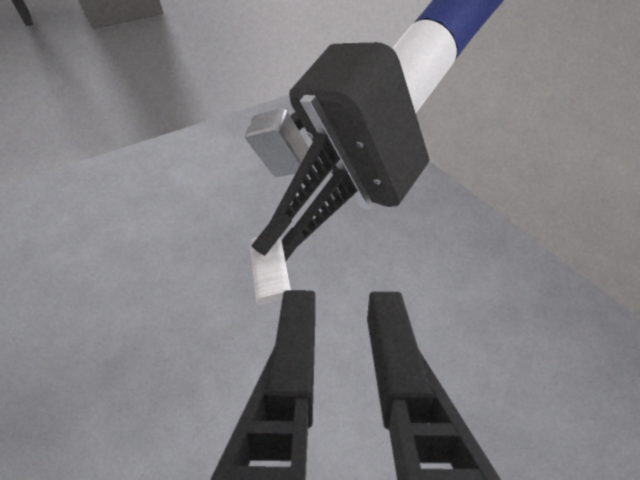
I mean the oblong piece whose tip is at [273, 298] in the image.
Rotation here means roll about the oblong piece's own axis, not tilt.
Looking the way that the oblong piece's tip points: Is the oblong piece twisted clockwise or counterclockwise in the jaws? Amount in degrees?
18 deg counterclockwise
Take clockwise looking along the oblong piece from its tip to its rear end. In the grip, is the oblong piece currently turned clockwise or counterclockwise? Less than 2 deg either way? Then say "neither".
clockwise
